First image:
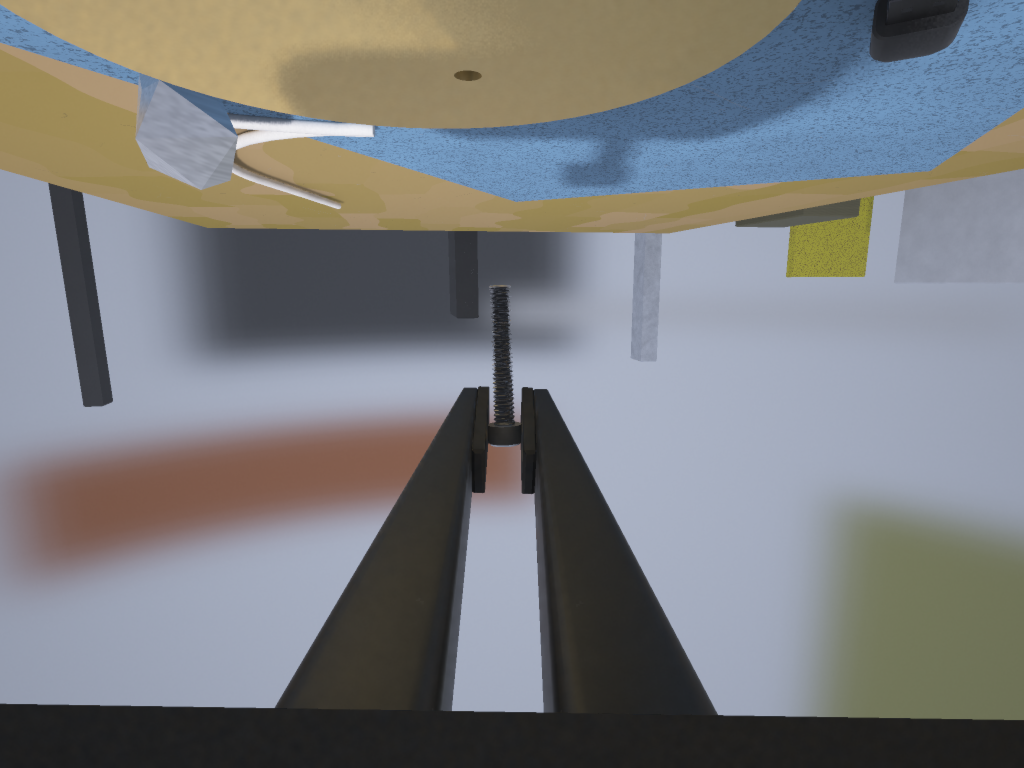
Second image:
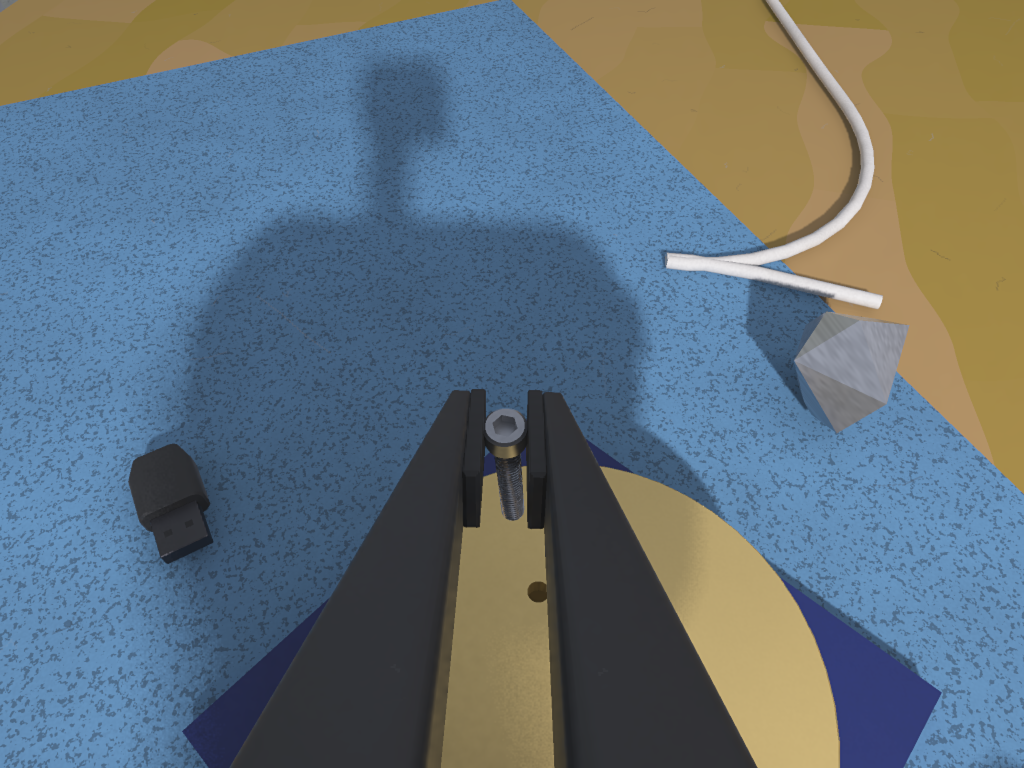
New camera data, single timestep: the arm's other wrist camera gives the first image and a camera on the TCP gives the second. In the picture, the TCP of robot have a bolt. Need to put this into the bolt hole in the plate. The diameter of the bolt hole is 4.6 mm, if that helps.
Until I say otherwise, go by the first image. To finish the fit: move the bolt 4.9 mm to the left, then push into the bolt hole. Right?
Not yet. Tilt the bolt's rear end 5° away from the viewer, pivoting on its tip. Then make that move, and guide it straight in.
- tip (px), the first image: (499, 285)
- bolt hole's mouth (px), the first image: (467, 75)
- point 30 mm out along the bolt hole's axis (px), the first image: (471, 261)
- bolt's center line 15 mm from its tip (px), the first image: (502, 369)
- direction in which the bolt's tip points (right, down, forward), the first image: [-0.03, -0.99, -0.10]
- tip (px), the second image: (512, 510)
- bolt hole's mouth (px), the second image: (538, 591)
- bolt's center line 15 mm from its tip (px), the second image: (509, 471)
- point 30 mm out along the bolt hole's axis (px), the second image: (541, 524)
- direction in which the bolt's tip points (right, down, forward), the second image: [0.04, 0.55, 0.83]
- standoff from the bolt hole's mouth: 34.3 mm
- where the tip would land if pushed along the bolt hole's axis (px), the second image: (514, 589)
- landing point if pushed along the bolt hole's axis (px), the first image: (497, 76)
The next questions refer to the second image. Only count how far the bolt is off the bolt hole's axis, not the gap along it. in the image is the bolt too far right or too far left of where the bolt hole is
too far left
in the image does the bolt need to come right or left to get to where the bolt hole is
right
